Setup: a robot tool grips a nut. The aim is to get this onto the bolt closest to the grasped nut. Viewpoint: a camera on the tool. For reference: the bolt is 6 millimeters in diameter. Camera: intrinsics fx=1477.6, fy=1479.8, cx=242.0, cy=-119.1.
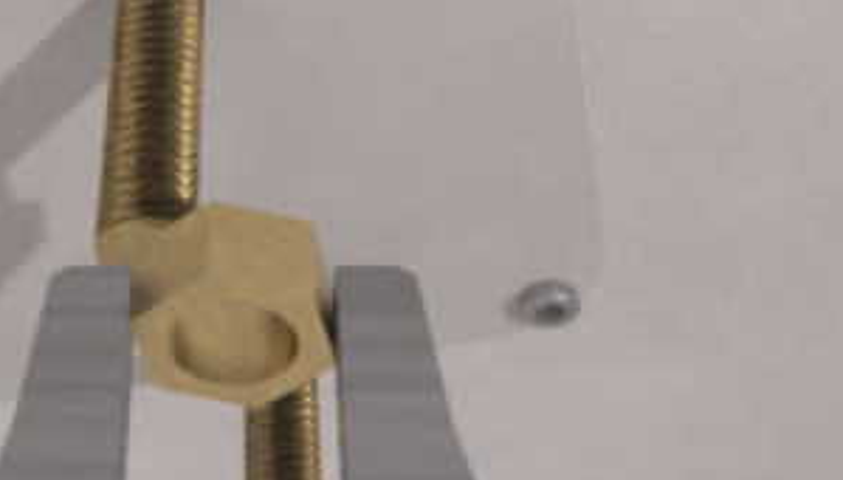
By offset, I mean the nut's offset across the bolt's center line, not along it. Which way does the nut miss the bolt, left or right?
right
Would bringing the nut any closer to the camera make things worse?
Yes
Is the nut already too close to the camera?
Yes
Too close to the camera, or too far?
Too close.
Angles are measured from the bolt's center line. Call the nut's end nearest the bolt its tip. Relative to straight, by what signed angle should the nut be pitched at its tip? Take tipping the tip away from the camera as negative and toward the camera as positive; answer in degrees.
+5°
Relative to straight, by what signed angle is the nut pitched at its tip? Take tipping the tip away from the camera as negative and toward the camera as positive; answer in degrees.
-5°
